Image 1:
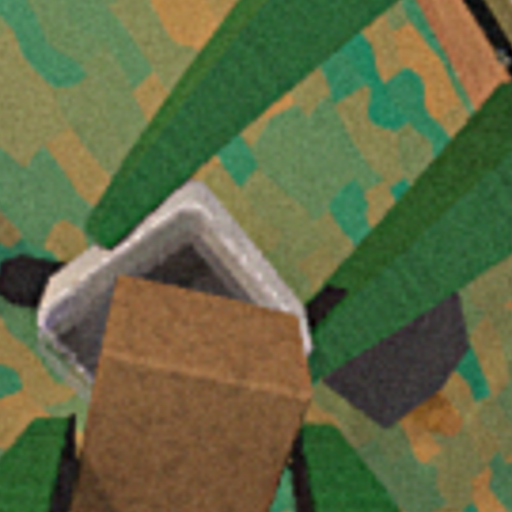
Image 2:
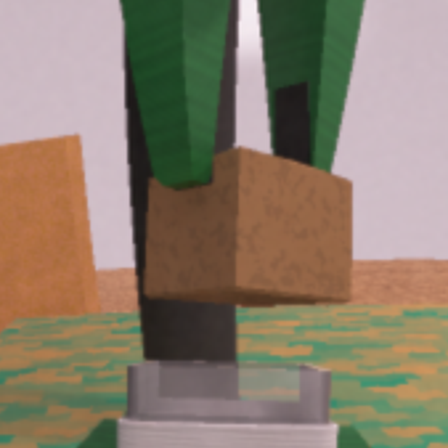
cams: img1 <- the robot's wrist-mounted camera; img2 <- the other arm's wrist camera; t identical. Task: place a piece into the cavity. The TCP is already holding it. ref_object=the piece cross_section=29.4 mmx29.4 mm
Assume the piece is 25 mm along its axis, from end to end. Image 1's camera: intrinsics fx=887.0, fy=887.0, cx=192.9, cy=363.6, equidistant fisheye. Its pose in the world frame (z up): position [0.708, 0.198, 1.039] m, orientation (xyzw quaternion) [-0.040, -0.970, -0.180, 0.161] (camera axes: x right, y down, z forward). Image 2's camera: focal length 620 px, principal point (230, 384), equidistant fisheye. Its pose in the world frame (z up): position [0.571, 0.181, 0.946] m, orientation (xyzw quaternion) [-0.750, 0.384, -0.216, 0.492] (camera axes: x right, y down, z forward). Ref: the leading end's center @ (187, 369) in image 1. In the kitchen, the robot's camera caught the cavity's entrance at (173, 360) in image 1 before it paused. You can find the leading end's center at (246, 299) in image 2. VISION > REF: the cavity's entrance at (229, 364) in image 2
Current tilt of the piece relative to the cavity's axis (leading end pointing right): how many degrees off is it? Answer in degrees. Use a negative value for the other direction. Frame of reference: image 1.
0

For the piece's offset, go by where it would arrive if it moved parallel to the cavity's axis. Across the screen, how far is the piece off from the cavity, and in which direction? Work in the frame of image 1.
2.4 mm to the right

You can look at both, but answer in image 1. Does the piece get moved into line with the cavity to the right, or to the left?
left

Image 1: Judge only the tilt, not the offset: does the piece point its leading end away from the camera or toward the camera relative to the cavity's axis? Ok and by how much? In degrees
0°

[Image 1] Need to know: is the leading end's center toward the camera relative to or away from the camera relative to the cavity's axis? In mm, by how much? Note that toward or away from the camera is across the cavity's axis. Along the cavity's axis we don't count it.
5.9 mm toward

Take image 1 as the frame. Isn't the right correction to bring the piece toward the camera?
No

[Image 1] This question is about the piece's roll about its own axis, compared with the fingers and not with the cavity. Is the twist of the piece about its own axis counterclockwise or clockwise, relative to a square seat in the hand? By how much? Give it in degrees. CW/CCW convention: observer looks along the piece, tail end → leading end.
12° clockwise

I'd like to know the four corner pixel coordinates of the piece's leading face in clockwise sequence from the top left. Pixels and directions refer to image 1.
(121, 277), (291, 315), (245, 452), (90, 420)

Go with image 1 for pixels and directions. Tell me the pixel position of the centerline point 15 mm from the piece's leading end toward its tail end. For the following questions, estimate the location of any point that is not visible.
(185, 419)

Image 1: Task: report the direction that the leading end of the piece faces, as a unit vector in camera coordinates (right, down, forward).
[0.01, -0.50, 0.87]

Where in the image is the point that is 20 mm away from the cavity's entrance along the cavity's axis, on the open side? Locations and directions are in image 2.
(231, 268)

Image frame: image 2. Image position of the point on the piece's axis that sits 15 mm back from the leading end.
(248, 225)

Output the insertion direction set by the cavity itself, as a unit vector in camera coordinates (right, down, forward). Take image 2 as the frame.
[-0.03, 1.00, 0.07]

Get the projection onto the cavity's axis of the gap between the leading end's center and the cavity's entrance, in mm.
13.1

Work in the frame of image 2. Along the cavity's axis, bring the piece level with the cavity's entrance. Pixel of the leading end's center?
(244, 365)

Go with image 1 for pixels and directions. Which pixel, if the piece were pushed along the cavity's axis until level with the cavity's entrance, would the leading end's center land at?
(188, 332)
